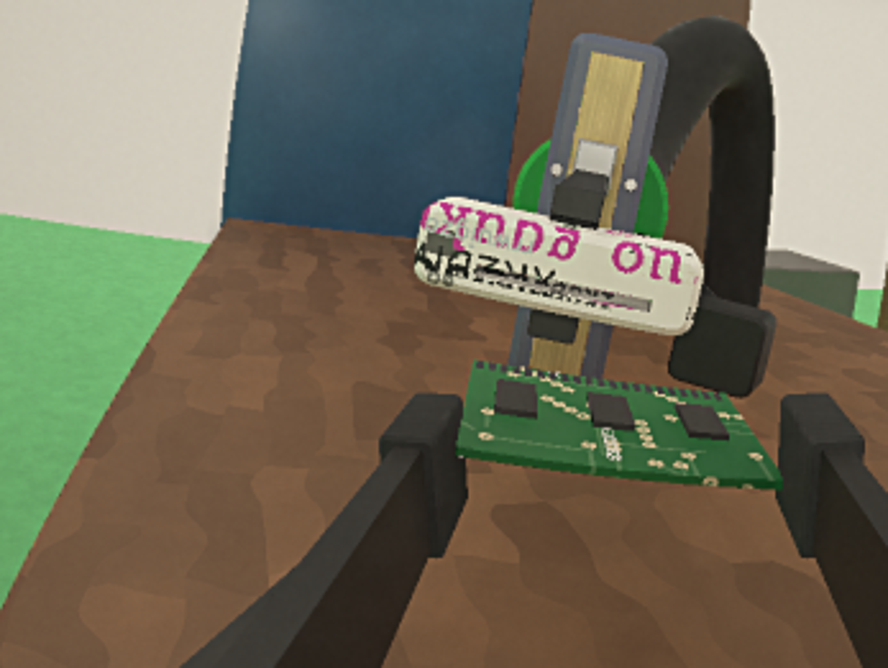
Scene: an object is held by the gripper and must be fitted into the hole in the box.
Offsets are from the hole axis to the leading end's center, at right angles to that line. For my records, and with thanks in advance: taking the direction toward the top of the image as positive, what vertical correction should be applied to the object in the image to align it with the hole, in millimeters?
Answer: +2.8 mm
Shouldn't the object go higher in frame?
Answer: Yes
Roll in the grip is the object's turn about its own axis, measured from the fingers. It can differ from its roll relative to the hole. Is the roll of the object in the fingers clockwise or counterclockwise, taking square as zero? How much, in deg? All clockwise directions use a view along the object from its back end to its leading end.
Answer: clockwise, 10 degrees
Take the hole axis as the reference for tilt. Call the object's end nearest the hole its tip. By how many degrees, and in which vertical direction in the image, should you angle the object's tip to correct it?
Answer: 2° down
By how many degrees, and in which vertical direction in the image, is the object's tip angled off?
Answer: 2° up
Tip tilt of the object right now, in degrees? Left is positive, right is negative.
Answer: +7°
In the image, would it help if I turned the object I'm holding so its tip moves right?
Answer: Yes
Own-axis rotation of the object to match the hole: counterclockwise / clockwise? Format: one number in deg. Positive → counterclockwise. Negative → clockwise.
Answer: -1
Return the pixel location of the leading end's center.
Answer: [601, 383]
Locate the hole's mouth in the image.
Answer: [562, 288]
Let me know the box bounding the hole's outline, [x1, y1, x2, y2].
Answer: [475, 264, 651, 312]
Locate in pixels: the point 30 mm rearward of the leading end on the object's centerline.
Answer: [622, 460]
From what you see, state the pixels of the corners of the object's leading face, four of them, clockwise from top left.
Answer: [475, 359], [723, 392], [721, 401], [473, 368]
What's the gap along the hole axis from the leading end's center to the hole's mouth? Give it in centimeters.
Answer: Can't tell exactly from nearly end-on: roughly 5.00 to 7.10 cm. A side view would help.
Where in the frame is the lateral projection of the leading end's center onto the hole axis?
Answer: [533, 366]
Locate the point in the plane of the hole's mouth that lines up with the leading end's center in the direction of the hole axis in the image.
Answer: [608, 300]
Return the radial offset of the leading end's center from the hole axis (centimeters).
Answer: 1.16 cm
